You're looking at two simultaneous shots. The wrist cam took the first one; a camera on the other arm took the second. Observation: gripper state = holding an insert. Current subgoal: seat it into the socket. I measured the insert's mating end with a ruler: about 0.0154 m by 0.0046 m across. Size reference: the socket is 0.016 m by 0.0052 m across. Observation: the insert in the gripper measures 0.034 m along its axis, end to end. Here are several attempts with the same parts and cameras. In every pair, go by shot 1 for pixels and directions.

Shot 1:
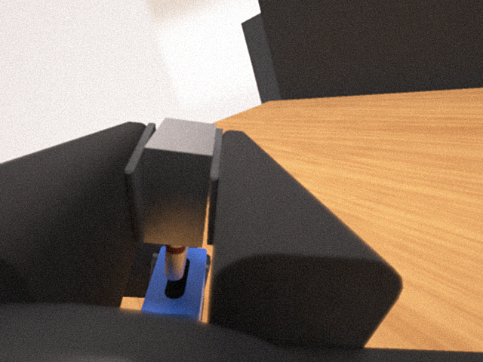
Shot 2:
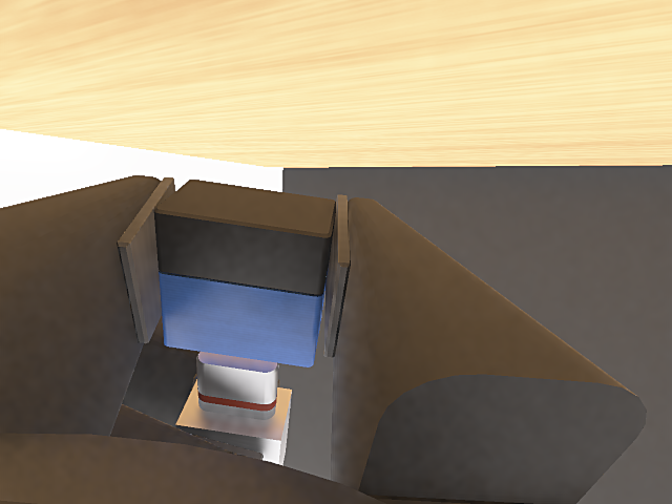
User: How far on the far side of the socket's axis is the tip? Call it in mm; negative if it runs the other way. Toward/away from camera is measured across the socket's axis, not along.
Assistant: -1.7
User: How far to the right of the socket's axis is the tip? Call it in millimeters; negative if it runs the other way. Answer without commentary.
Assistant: -0.2
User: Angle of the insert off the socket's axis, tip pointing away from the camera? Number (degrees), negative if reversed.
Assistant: 0
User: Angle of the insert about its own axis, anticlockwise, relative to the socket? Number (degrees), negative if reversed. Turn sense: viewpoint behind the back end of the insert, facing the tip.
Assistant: 0
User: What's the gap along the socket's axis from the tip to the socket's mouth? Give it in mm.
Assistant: 7.3 mm

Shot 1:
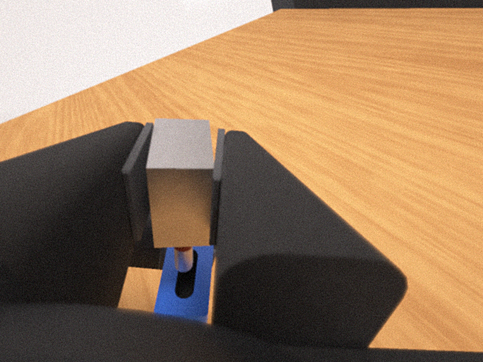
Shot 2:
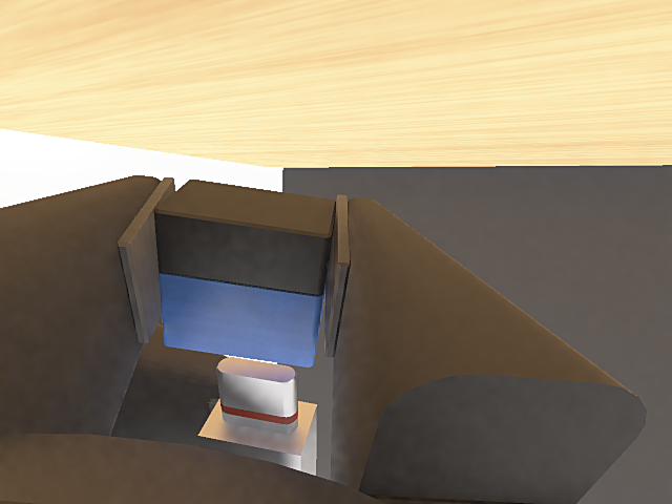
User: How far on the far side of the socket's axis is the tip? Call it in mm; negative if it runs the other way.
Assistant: 2.2
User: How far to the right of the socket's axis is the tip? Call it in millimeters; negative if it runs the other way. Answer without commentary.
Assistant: -0.7
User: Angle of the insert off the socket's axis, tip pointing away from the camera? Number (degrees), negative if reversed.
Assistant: -6
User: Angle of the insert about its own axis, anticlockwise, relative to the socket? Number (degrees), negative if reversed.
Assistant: 7
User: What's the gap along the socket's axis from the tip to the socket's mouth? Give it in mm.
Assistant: 8.0 mm

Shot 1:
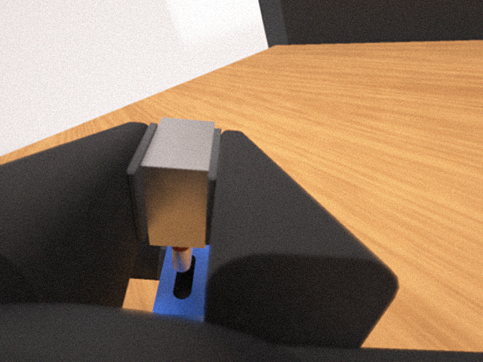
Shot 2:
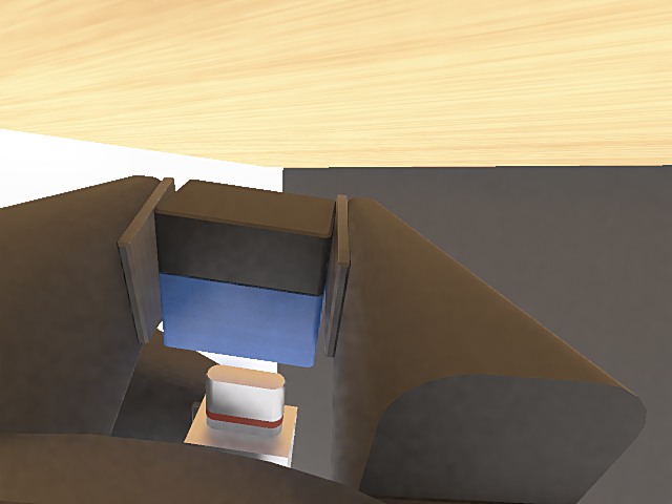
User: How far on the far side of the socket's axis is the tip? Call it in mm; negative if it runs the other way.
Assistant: 0.0
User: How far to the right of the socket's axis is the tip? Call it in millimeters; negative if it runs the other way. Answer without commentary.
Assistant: 0.0
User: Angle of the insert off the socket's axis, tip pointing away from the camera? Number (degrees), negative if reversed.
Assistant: 0
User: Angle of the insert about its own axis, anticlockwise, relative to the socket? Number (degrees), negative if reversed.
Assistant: 0
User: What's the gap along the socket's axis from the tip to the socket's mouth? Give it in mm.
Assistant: 11.2 mm

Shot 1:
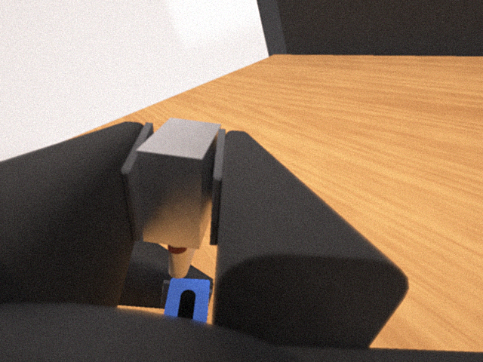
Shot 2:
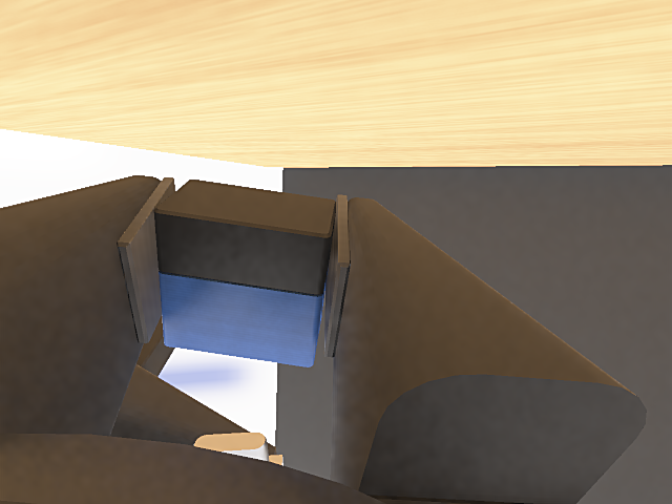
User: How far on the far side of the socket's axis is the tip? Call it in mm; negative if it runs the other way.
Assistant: -2.9
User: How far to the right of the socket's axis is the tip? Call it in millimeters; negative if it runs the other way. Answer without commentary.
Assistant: -0.3
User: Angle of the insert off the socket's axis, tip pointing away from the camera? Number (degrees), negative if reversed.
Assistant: -7
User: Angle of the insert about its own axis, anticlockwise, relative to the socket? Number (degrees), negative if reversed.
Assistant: -8
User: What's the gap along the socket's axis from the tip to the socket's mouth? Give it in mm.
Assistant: 30.4 mm

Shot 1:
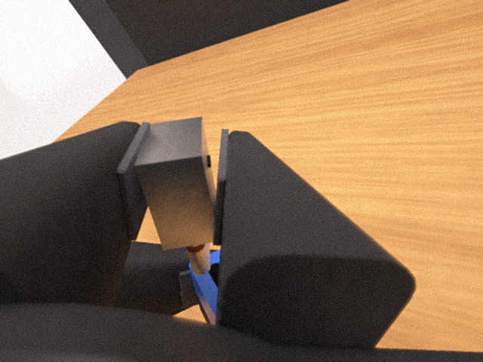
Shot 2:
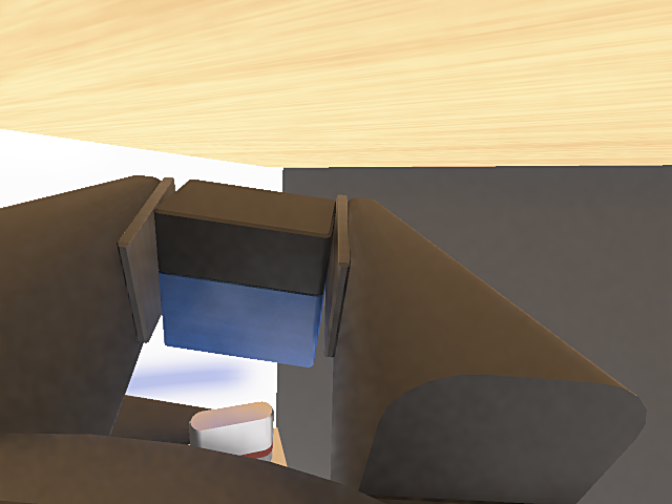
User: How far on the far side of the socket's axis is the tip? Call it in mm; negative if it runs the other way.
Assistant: -2.4
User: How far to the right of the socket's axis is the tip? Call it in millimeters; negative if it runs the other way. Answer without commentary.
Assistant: -4.5
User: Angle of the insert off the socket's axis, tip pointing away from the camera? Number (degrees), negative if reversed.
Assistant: -2
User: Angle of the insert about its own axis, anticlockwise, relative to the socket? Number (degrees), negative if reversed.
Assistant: -22
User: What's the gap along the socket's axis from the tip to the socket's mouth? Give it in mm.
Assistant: 16.1 mm

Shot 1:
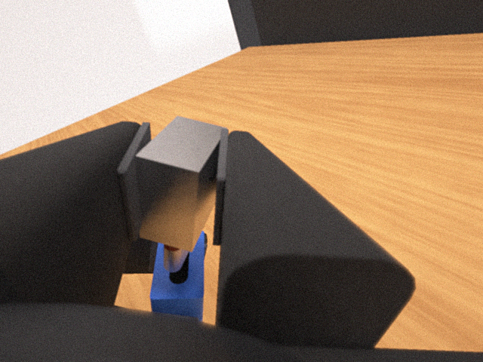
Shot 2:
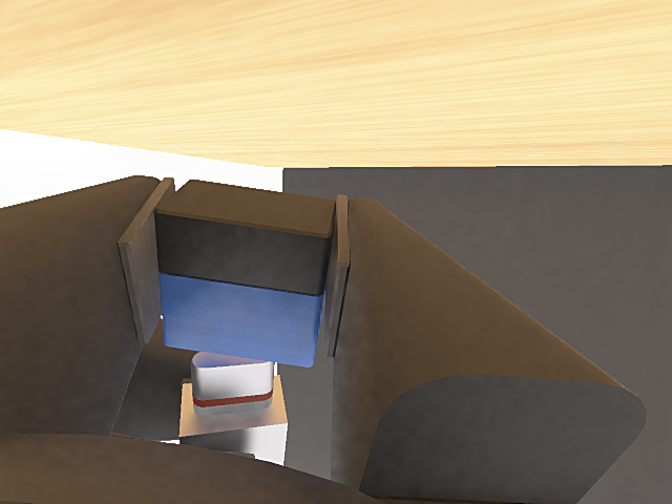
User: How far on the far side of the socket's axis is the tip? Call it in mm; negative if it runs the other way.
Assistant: -2.6
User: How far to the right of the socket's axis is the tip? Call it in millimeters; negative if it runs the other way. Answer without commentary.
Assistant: 0.2
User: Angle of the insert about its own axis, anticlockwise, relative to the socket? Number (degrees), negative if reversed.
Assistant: -18
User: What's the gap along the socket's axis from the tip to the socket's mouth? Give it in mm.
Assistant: 7.1 mm
